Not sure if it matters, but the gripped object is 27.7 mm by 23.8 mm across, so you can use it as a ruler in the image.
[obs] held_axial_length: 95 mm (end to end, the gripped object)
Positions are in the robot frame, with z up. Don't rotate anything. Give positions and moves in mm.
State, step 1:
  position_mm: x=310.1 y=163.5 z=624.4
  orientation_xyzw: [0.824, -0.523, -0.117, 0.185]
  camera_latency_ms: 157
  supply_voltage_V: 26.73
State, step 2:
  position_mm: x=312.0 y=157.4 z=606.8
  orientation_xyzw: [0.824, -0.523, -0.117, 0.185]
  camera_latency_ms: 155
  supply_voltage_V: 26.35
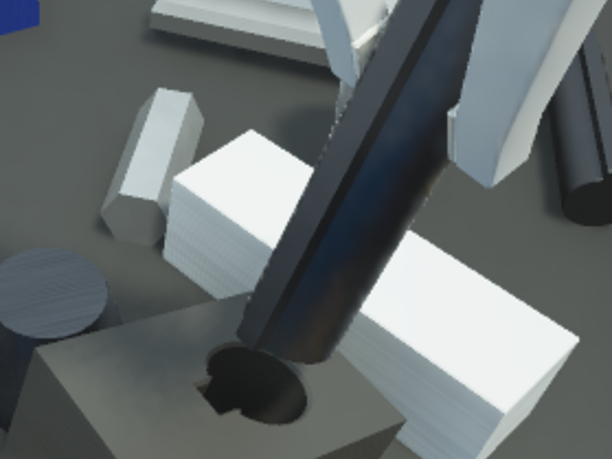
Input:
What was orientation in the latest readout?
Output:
[0.824, -0.523, -0.117, 0.185]
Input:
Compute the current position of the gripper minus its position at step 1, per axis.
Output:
x=1.9 y=-6.1 z=-17.6
